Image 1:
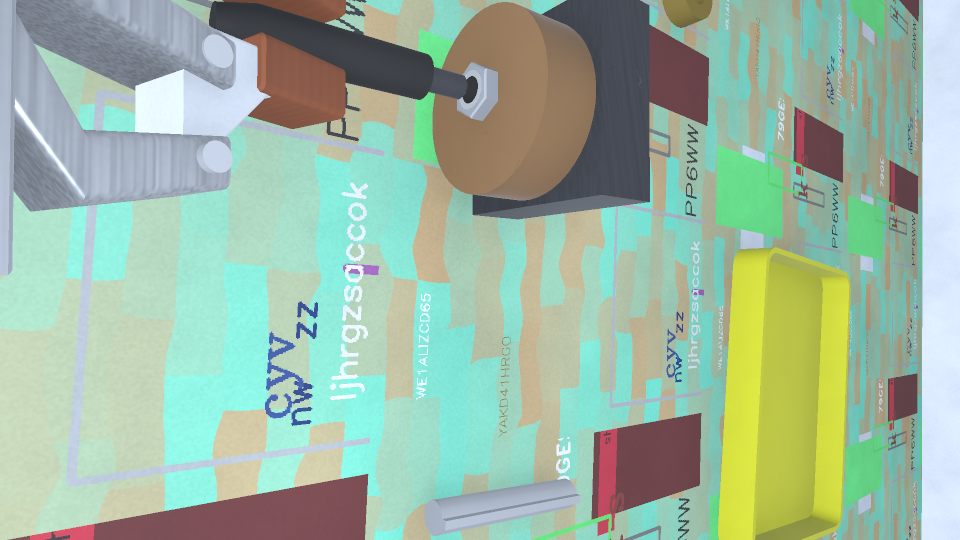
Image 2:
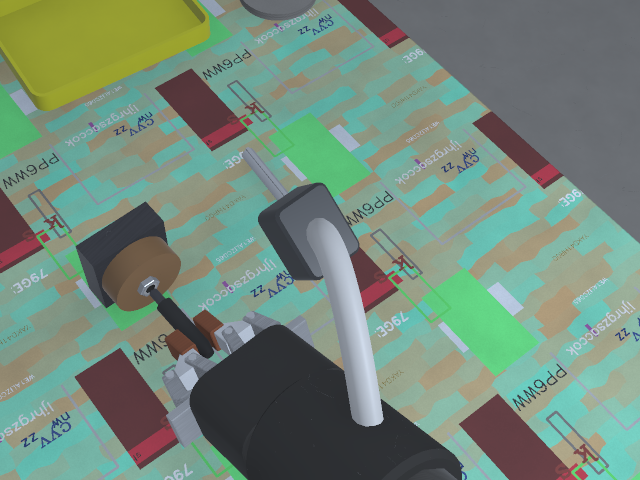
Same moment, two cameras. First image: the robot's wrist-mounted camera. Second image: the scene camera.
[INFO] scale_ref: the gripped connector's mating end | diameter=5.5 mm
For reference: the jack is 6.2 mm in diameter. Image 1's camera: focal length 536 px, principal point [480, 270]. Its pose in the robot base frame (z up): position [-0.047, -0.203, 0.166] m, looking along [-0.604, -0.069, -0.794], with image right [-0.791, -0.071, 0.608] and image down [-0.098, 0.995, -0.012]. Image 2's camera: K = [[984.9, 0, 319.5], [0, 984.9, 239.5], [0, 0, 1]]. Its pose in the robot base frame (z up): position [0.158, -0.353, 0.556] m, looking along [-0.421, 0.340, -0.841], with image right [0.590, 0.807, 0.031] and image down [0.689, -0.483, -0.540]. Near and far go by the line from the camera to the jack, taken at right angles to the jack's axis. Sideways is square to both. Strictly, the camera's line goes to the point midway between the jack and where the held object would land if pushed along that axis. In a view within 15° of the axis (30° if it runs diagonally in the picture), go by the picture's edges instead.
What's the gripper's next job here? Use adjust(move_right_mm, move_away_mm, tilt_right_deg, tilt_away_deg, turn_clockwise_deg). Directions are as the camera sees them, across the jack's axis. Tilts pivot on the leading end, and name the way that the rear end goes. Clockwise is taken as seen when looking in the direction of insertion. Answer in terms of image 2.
adjust(0.1, -0.2, 0, 0, 0)
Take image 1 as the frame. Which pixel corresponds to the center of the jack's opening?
[470, 89]
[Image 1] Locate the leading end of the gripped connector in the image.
[462, 87]
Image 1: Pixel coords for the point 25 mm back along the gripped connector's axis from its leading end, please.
[362, 61]
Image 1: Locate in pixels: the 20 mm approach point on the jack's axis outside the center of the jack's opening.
[393, 69]
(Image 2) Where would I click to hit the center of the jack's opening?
[150, 288]
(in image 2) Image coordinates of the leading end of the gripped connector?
[152, 291]
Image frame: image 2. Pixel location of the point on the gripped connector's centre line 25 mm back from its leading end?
[179, 320]
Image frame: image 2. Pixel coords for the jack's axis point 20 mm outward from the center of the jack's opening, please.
[171, 312]
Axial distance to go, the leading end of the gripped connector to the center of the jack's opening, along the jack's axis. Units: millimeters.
2.0 mm
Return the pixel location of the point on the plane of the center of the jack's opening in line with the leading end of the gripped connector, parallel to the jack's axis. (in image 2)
[150, 288]
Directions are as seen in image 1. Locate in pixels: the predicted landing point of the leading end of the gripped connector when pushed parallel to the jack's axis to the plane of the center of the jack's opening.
[469, 89]
